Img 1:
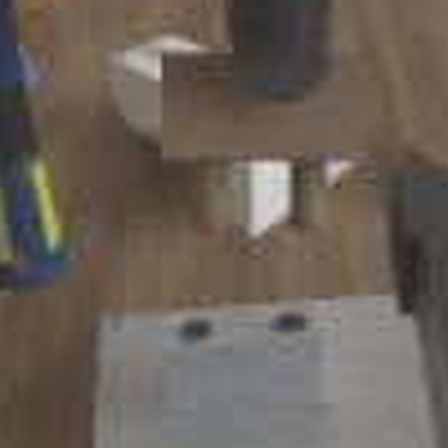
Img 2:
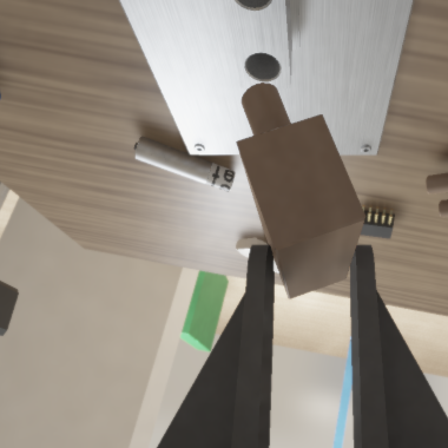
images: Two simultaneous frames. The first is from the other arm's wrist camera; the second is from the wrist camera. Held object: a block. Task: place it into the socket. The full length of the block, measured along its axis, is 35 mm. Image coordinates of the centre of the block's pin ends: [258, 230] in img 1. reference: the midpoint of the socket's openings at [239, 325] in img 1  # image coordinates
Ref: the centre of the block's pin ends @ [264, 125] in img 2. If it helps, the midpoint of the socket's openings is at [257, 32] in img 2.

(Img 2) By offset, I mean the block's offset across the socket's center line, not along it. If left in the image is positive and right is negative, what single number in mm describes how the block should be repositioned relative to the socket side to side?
+2.5 mm
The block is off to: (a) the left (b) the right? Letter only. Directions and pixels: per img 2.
b
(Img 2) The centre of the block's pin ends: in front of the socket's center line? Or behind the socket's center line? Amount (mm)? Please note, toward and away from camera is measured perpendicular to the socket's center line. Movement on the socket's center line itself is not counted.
Behind, 4.3 mm
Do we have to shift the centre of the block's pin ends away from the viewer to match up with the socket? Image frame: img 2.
No
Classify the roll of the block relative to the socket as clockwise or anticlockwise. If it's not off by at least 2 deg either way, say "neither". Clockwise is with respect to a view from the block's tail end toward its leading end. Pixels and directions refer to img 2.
neither
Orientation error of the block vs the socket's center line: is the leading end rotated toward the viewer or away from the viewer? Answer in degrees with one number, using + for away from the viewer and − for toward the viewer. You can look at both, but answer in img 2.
-1
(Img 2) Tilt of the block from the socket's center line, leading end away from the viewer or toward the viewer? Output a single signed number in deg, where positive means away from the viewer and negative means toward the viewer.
-1
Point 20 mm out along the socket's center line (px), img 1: [236, 241]
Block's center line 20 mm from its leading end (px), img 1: [260, 129]
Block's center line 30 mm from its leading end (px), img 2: [311, 247]
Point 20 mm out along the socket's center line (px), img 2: [253, 105]
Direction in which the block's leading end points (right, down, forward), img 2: [-0.35, -0.91, 0.22]
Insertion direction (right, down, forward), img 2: [0.00, -0.95, 0.31]
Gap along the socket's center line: 21.2 mm
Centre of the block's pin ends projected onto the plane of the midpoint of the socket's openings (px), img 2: [267, 49]
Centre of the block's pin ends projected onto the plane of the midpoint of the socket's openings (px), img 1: [261, 319]
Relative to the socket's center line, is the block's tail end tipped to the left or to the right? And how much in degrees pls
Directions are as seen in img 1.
Right, 3 deg
